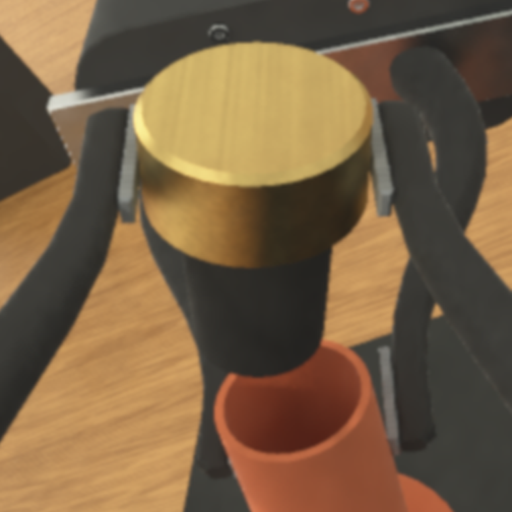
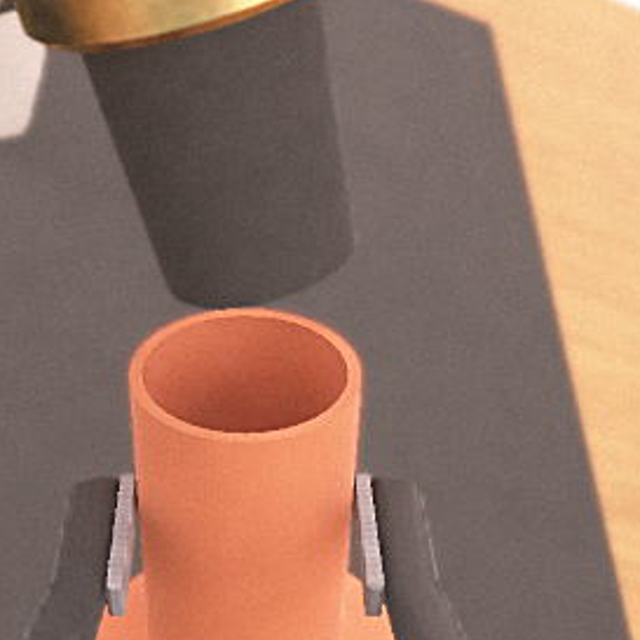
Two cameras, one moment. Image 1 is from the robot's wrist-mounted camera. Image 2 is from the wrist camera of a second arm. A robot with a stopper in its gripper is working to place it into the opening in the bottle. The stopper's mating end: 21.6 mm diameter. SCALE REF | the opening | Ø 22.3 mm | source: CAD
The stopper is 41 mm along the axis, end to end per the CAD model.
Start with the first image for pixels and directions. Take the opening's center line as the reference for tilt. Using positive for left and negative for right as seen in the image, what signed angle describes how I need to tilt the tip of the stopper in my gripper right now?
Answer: -12.3°

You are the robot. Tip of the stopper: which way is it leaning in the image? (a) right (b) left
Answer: b

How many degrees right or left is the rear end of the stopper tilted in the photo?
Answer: 12.3° right.

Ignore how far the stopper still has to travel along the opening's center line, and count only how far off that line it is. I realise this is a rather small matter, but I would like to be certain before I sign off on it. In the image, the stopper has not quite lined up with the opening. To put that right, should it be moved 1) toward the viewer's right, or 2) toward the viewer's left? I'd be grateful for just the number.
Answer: 1

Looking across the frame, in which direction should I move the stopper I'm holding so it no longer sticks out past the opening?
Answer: To the right.

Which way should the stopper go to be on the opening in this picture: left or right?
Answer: right

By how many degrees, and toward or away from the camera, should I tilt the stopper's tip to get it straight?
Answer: 7.7 degrees, toward the camera.

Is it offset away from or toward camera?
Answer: Away

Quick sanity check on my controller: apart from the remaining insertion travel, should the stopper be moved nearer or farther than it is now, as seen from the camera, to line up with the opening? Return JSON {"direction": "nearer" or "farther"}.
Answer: {"direction": "nearer"}

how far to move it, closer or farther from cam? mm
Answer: closer, 1.6 mm
